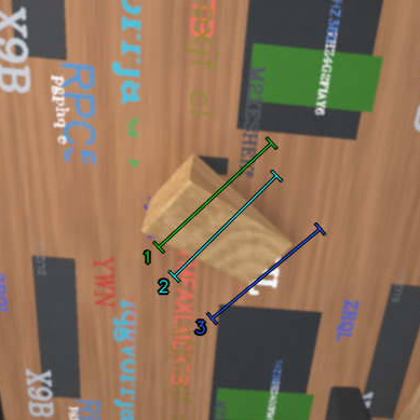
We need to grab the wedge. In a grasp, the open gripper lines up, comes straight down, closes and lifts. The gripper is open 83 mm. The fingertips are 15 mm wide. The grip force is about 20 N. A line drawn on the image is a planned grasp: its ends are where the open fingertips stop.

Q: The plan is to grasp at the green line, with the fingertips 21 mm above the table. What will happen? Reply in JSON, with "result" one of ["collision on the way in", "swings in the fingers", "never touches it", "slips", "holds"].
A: {"result": "holds"}
